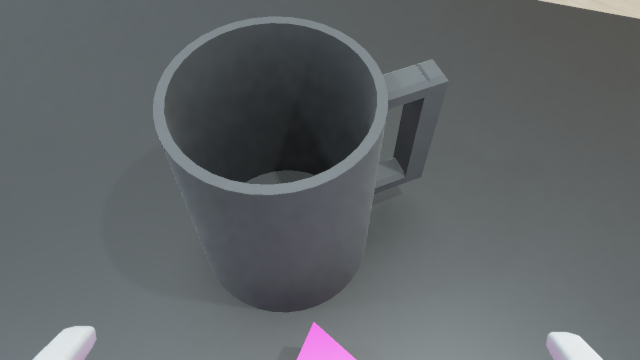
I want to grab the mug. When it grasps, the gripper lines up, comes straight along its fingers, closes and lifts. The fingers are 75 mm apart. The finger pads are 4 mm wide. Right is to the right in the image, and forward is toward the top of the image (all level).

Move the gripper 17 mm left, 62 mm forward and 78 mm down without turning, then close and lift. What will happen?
It slips out as the fingers close.
